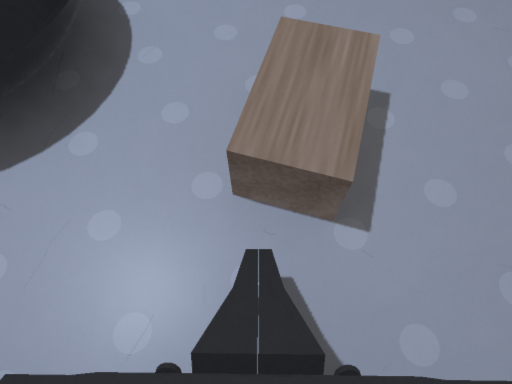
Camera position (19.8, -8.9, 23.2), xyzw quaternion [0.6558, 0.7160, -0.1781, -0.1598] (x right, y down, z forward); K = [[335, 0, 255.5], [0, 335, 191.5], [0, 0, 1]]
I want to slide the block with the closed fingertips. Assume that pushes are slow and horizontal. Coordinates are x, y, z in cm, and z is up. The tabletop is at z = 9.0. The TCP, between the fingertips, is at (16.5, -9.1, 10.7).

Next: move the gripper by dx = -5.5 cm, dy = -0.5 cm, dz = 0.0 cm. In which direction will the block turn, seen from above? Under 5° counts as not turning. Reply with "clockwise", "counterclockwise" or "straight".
clockwise

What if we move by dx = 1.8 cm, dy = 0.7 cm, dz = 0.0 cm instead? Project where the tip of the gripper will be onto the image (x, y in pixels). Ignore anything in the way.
(275, 321)

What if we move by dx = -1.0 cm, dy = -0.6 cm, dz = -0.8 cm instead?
(245, 249)
